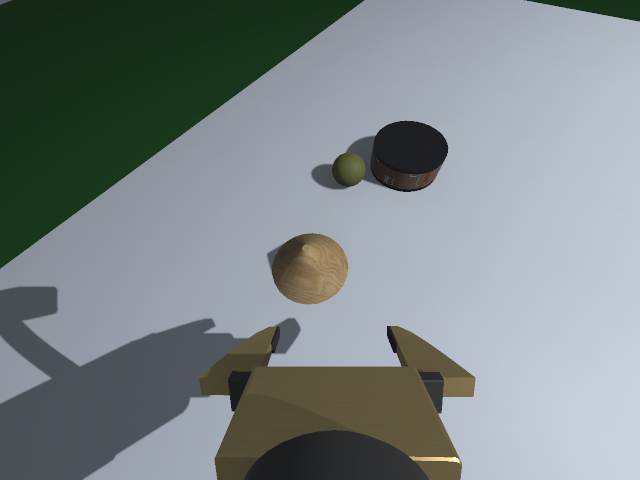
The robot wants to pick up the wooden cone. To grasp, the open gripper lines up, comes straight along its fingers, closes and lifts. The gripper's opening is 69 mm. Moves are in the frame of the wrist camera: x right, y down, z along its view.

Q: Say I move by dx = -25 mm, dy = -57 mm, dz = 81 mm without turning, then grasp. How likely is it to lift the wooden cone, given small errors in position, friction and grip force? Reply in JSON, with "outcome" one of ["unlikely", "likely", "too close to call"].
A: {"outcome": "unlikely"}
